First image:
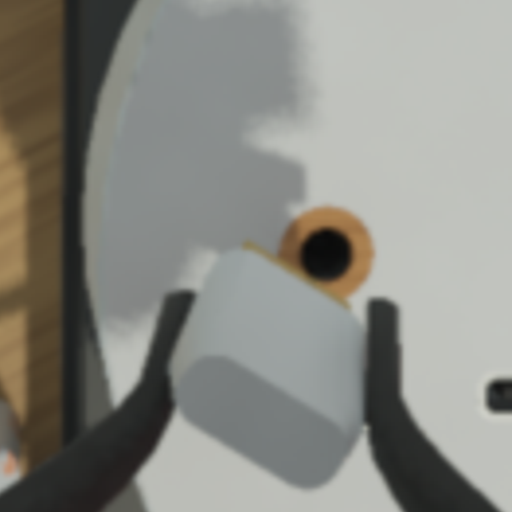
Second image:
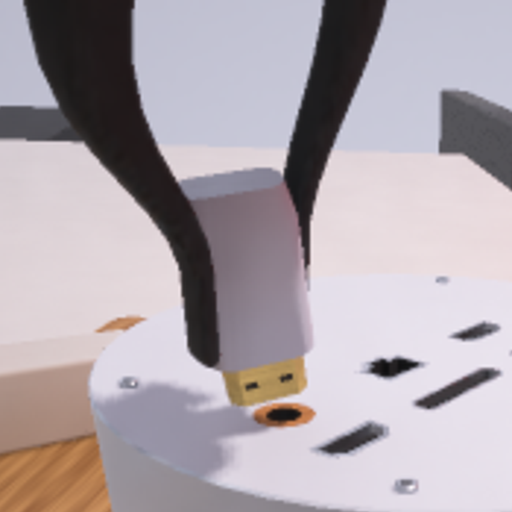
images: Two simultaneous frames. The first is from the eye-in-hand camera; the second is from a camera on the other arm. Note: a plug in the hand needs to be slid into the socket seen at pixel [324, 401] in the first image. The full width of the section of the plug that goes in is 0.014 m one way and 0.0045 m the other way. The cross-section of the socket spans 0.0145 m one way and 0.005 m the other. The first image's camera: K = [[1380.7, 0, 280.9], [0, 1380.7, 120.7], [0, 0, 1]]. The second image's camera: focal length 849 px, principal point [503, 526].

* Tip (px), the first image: [289, 286]
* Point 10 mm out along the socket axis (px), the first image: [342, 424]
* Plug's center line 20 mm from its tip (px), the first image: [276, 347]
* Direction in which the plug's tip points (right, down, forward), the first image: [0.07, -0.18, 0.98]
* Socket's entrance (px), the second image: [355, 439]
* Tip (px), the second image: [269, 394]
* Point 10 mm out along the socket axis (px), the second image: [353, 388]
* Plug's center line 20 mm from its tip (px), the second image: [250, 295]
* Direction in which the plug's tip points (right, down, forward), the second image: [-0.05, 0.69, 0.73]
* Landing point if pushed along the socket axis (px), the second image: [272, 427]
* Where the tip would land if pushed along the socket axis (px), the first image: [278, 277]
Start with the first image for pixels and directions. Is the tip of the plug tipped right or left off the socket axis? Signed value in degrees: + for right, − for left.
14
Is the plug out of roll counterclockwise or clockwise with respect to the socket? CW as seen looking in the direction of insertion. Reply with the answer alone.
Clockwise
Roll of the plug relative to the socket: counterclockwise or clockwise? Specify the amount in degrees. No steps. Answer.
31° clockwise
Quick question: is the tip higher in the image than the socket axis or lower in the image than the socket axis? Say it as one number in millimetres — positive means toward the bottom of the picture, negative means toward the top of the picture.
-15.1
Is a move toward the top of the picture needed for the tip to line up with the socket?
No
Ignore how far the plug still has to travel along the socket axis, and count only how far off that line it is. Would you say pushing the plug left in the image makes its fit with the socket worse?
Yes
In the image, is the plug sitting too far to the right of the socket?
No
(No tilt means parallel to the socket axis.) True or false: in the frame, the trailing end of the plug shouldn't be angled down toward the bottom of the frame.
True
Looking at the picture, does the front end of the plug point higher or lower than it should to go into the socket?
higher
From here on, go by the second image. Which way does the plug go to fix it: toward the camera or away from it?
Toward the camera, 6.4 mm.
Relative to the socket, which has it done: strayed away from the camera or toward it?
away
